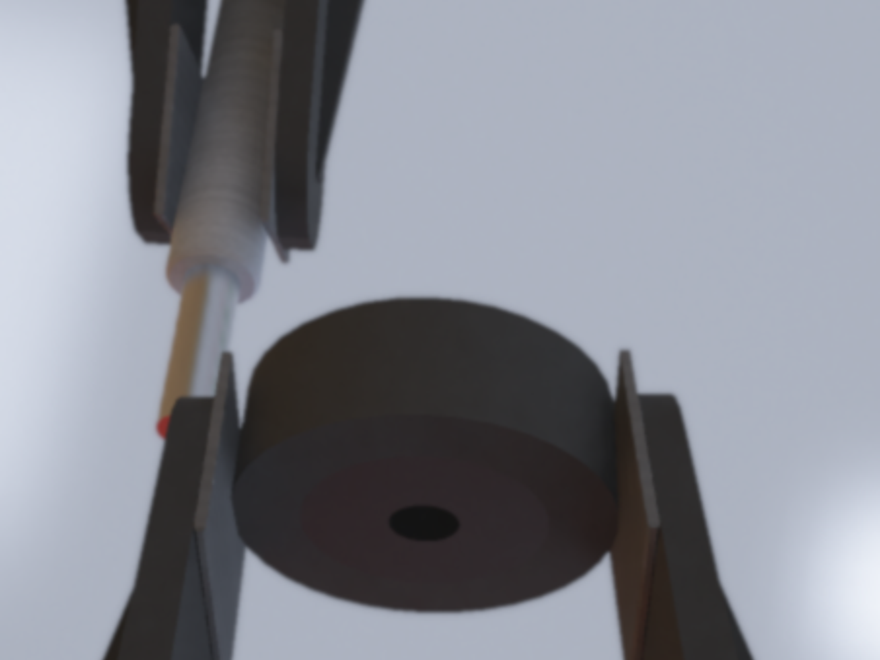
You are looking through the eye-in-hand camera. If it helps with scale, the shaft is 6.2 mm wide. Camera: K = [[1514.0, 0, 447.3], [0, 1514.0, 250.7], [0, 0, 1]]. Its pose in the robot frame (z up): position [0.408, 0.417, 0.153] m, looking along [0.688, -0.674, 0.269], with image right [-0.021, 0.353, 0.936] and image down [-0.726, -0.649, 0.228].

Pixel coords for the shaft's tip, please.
[185, 431]
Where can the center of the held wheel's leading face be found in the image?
[430, 405]
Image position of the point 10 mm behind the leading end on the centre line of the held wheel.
[425, 492]
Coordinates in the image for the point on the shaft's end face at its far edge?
[185, 447]
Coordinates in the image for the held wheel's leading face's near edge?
[455, 293]
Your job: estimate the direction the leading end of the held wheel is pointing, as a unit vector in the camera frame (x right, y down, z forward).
[0.04, -0.76, 0.65]
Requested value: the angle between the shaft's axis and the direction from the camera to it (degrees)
58
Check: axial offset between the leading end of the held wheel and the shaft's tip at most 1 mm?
yes
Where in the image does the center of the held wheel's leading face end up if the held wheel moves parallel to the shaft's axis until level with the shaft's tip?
[430, 404]
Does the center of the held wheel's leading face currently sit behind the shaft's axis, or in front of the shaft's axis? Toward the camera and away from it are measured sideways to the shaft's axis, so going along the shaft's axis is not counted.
in front
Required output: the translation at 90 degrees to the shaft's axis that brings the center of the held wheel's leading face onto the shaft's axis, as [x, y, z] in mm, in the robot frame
[1.8, -14.6, -21.4]
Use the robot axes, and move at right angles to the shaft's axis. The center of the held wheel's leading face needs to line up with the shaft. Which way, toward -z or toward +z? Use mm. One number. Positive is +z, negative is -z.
-21.4
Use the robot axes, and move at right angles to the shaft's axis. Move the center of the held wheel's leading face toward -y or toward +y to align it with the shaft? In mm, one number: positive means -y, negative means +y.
14.6
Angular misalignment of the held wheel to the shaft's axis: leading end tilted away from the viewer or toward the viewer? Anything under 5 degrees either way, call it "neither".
neither
